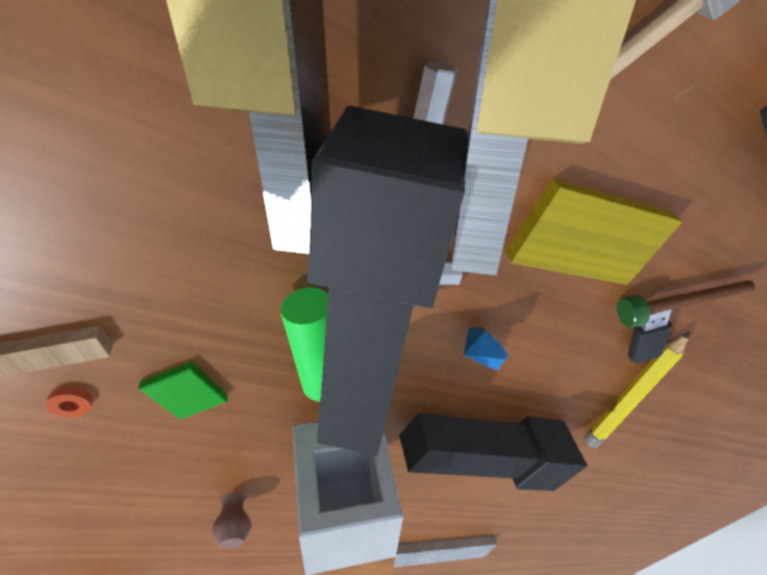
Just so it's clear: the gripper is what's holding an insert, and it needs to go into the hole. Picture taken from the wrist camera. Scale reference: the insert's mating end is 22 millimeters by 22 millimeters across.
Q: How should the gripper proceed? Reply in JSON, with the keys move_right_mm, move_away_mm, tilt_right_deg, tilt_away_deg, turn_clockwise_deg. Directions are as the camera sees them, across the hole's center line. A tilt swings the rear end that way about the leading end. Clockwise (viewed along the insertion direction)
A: {"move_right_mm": -2.2, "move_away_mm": -2.8, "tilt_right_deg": -5, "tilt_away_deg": -1, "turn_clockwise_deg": -20}
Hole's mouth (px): [347, 475]
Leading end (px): [353, 423]
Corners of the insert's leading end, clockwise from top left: [331, 393], [387, 404], [377, 456], [316, 443]
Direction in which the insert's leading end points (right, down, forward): [-0.15, 0.75, 0.65]
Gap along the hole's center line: 35.0 mm
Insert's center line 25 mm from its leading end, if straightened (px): [354, 382]
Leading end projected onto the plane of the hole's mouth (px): [352, 468]
